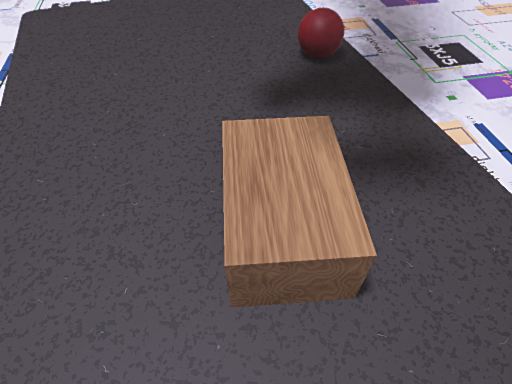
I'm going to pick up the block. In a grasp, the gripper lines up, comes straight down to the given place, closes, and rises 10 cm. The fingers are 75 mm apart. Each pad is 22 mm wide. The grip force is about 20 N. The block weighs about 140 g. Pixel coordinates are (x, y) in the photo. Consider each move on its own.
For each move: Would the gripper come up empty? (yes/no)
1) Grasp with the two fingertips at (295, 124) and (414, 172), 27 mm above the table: yes
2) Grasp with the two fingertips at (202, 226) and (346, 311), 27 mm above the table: yes
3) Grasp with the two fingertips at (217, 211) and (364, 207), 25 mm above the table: no
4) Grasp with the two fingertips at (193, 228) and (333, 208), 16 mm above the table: yes
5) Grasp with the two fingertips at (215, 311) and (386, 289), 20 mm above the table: no
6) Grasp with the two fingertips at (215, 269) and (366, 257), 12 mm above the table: no
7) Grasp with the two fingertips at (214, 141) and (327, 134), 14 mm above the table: yes
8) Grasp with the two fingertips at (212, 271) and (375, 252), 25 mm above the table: no
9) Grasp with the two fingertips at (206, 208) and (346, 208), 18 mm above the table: no
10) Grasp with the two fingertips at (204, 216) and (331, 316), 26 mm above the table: yes
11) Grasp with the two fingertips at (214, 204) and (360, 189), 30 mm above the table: no
